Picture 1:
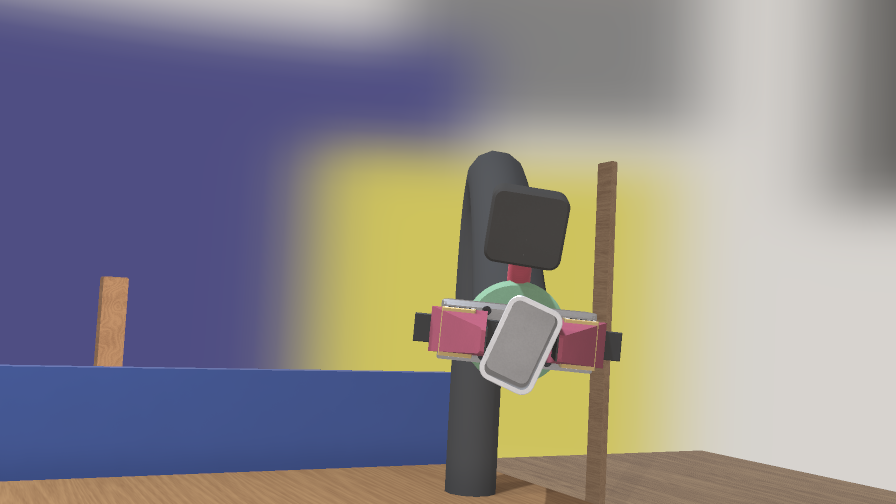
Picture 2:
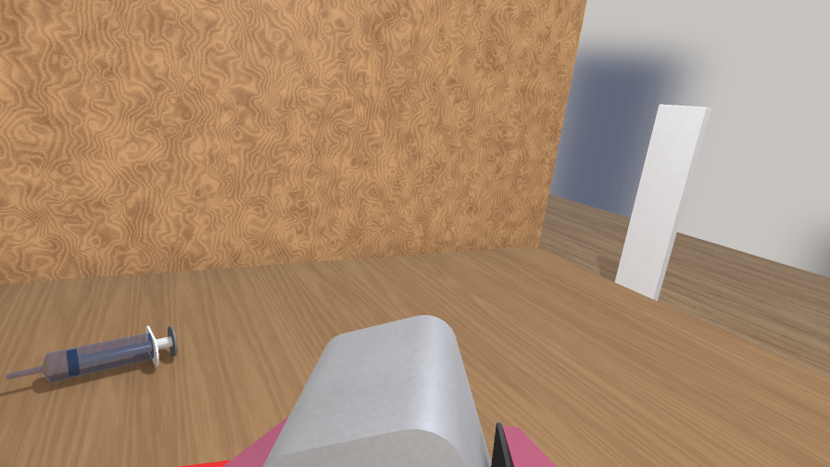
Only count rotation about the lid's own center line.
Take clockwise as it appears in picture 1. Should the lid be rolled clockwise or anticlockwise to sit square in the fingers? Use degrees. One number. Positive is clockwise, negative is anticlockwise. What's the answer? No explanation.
-20
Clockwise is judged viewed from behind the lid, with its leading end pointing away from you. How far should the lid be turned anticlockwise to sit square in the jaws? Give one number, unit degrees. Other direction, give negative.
-20
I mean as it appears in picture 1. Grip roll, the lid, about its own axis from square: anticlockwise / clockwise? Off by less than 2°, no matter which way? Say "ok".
Clockwise
